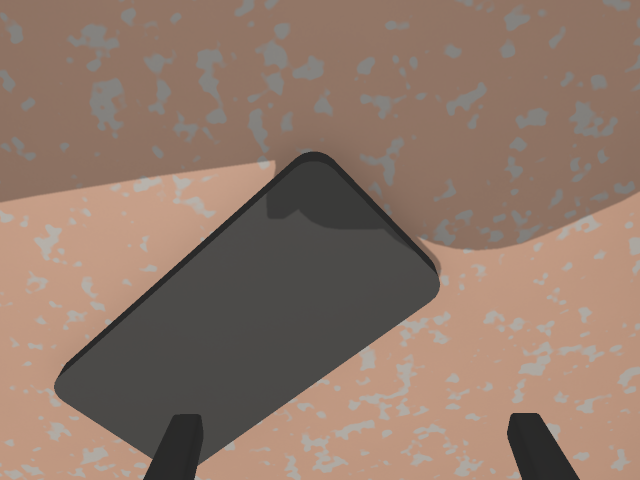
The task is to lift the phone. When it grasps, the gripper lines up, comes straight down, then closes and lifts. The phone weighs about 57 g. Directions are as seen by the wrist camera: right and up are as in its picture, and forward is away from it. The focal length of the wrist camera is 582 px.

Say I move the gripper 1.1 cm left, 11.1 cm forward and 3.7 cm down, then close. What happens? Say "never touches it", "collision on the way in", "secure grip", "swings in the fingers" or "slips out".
collision on the way in

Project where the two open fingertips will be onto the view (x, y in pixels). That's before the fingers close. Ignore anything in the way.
(231, 429) and (387, 429)

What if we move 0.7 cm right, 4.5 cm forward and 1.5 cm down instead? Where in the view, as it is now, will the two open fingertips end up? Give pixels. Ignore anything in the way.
(260, 427) and (481, 426)
